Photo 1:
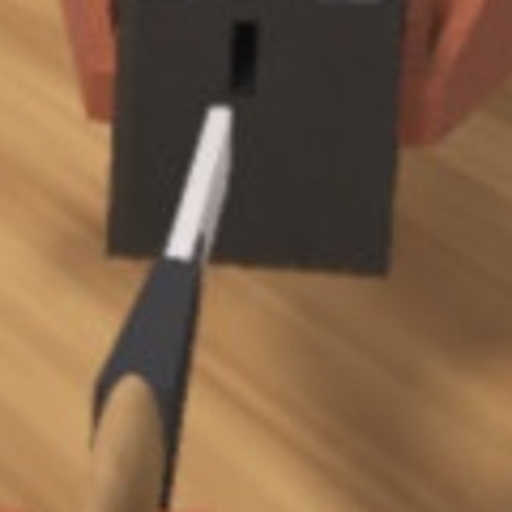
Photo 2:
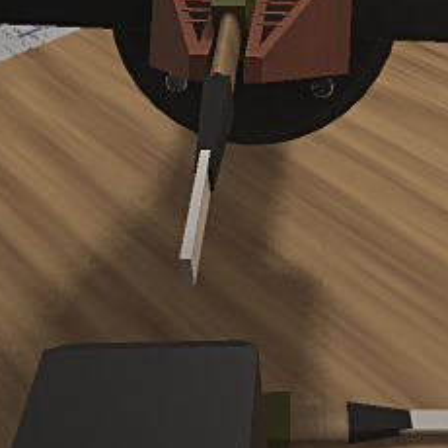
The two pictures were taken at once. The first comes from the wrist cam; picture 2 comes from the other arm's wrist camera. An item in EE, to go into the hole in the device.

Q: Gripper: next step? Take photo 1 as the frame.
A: It's lined up and straight, so push it straight in.
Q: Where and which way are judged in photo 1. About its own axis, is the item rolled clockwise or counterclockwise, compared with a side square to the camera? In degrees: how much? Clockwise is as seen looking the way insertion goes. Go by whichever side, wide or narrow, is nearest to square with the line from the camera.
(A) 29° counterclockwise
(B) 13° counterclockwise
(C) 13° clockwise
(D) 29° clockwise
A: B
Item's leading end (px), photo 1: [219, 143]
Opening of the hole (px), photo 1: [243, 58]
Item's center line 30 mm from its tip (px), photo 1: [125, 476]
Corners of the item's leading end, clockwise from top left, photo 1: [211, 106], [230, 108], [227, 181], [208, 179]
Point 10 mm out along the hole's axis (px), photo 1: [223, 132]
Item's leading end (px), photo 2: [187, 272]
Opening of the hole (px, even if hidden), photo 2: [169, 371]
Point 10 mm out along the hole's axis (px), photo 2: [184, 282]
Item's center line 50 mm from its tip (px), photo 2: [234, 11]
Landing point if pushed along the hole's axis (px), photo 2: [169, 371]
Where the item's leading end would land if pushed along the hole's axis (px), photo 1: [243, 58]
